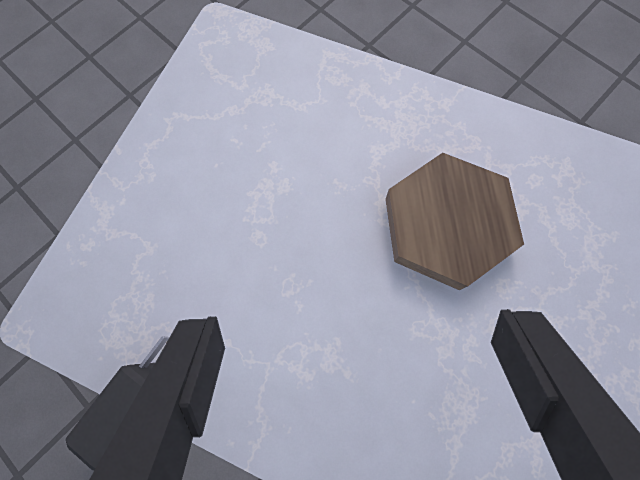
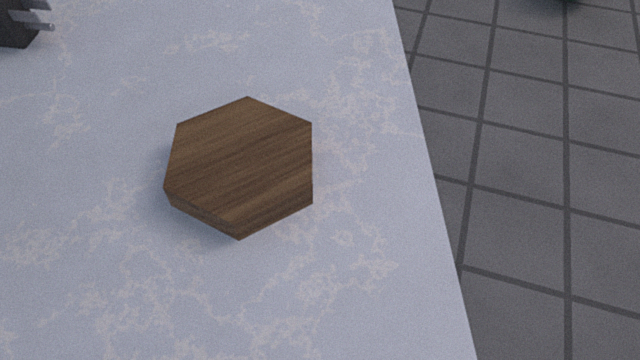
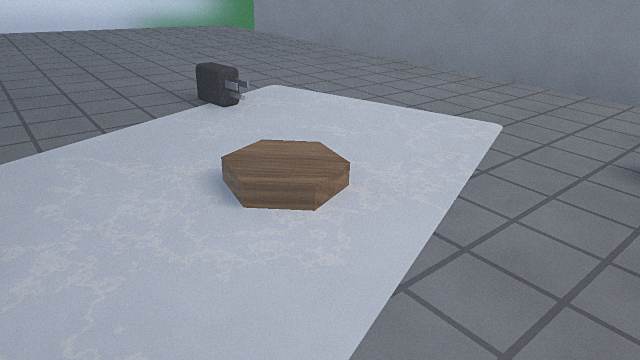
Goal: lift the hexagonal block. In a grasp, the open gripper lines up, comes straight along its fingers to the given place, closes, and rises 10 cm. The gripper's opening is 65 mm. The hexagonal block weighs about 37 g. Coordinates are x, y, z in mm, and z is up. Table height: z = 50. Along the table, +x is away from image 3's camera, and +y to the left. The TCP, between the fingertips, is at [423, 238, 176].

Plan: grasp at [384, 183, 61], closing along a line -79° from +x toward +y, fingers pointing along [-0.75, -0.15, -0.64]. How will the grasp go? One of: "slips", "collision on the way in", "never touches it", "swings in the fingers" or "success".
slips
